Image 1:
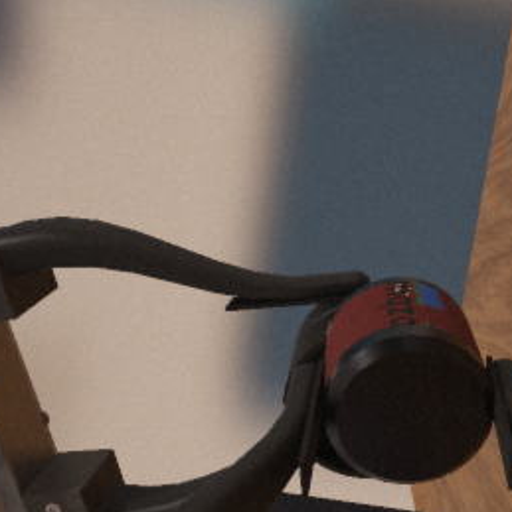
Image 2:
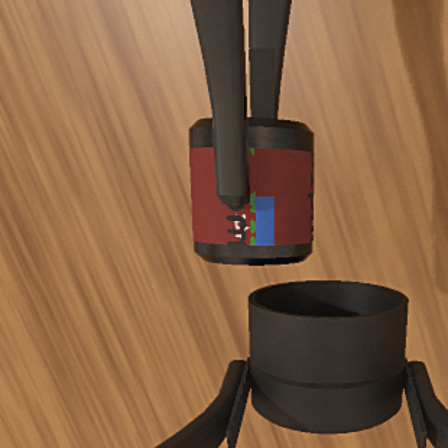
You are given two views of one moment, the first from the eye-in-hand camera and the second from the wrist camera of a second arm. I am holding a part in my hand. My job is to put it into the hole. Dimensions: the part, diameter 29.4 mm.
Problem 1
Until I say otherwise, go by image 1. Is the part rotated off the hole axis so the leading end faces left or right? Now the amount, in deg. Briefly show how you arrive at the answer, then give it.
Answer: Leading end at (398, 341)
30 mm back along its center line: (410, 414)
If it were straight, that would be at (401, 414)
The difference has a component of 9.4 px right
At about 5.87 px/mm, that's 9.4 / 5.87 = 1.6 mm
Its tail end leans asin(1.6 / 30) = 3° that way, so its leading end points left
Answer: Left, 3 deg
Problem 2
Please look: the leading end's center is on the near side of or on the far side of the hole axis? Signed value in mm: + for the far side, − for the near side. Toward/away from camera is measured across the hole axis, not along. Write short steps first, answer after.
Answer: Image 1: leading end at (398, 341), hole at (370, 407)
Image 2: leading end at (254, 258), hole at (328, 296)
Let g be the gap along the axis, d the offset away from image 1's camera, and s the offset to the right in image 1
s ≈ 6.0 mm
In image 1 it looks -13.7 mm out along the axis: 0.49 g + 0.87 d - 0.03 s = -13.7
In image 2 it looks 9.1 mm out along the axis: 0.97 g - 0.03 d + 0.23 s = 9.1
Solving: g = 7.4 mm, d = -19.7 mm
Answer: -19.7
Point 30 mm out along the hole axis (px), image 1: (367, 485)
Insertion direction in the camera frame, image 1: [-0.05, -0.44, 0.90]
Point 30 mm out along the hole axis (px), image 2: (330, 165)
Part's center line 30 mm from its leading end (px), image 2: (252, 130)
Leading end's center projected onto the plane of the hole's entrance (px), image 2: (255, 287)
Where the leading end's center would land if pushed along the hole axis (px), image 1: (397, 326)
